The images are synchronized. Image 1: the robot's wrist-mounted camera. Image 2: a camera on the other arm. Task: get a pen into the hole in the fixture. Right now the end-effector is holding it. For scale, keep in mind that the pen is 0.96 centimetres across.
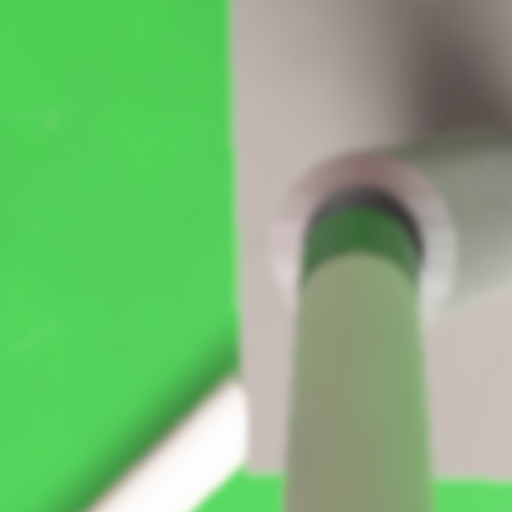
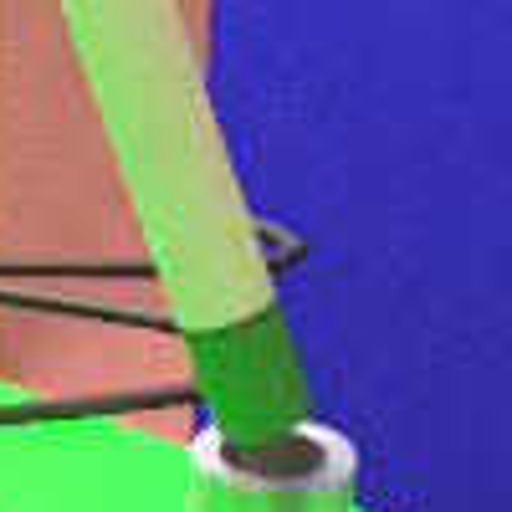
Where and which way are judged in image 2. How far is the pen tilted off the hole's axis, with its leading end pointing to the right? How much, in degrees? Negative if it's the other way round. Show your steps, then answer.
Leading end at (267, 426)
30 mm back along its center line: (165, 135)
If it were straight, that would be at (285, 124)
The difference has a component of 120.5 px to the left
At about 11.1 px/mm, that's 120.5 / 11.1 = 10.9 mm
Its back end leans asin(10.9 / 30) = 21° that way, so its leading end points to the right
Answer: 21

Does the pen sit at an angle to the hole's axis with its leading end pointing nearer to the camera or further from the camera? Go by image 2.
nearer
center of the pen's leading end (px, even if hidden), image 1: (358, 261)
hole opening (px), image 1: (362, 249)
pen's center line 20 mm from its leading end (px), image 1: (358, 348)
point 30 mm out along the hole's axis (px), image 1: (233, 291)
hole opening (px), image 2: (273, 453)
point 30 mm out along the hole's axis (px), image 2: (292, 154)
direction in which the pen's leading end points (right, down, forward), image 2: [0.33, 0.88, 0.34]
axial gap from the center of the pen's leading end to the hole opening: 2.6 mm
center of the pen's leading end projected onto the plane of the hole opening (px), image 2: (266, 450)
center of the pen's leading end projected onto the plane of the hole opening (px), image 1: (368, 258)
